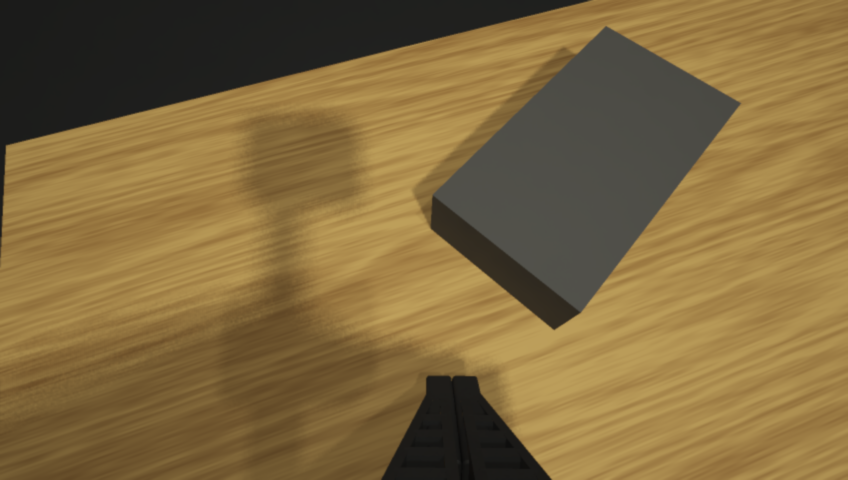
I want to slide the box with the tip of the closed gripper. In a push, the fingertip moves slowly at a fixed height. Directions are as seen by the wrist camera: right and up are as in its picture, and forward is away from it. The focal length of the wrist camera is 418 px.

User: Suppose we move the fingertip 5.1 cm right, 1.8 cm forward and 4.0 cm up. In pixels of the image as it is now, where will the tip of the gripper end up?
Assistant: (588, 259)

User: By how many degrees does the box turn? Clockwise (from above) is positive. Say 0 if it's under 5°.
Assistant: -17

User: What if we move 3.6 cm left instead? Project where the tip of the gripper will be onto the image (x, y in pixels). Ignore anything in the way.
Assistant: (338, 388)
